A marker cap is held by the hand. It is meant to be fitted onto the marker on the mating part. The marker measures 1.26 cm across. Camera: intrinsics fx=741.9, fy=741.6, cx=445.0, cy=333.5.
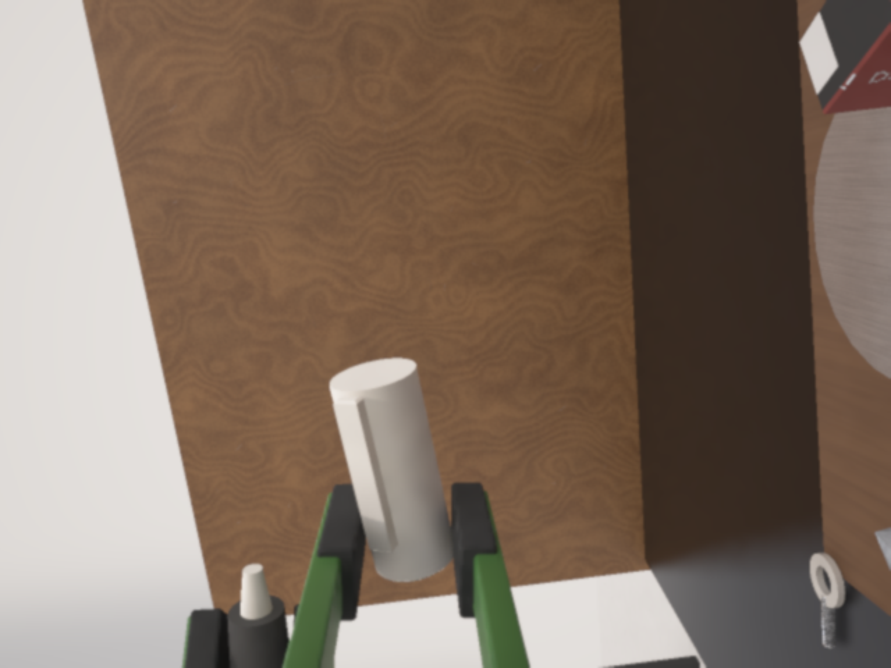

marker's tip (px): (252, 568)
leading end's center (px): (415, 557)
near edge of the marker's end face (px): (252, 573)
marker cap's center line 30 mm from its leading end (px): (383, 421)
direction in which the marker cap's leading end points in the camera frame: [0.19, 0.94, 0.27]
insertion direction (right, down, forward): [0.03, 0.98, 0.21]
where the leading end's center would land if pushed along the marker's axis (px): (415, 565)
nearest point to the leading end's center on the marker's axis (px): (251, 561)

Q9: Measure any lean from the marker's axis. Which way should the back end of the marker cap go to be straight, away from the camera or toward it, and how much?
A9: Away from the camera, 2 degrees.

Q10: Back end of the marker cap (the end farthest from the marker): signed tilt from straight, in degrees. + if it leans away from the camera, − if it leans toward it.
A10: -2°

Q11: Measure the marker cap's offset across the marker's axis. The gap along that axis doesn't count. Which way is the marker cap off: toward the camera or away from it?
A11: Toward the camera, 6 mm.

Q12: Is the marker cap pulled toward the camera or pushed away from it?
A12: pulled

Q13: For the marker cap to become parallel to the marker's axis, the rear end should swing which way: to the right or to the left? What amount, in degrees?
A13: right, 10°

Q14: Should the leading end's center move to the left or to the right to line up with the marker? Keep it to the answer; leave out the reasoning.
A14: left

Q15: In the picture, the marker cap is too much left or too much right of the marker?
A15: Too much right
